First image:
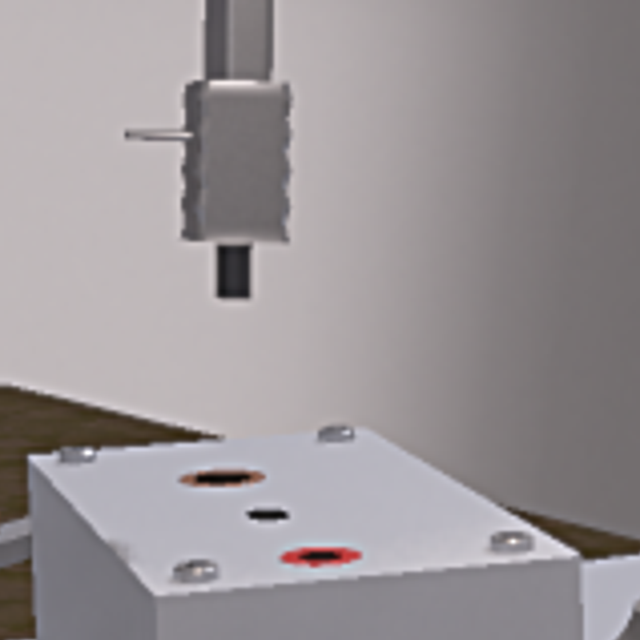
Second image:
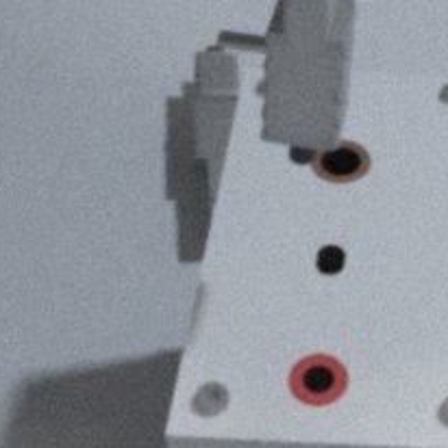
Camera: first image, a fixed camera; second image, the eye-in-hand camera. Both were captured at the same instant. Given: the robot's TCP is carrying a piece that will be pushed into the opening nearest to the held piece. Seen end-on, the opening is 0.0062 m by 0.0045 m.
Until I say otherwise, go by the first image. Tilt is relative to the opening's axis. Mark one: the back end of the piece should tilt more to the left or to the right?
left
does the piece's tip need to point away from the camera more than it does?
yes
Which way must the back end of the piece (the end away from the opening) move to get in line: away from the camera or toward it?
Toward it
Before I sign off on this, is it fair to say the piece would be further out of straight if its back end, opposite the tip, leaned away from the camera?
Yes
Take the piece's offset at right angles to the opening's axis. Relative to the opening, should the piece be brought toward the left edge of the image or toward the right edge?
It should be brought toward the right edge.
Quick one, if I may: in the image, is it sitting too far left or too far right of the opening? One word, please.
left
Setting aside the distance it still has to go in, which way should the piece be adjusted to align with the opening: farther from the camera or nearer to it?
Farther
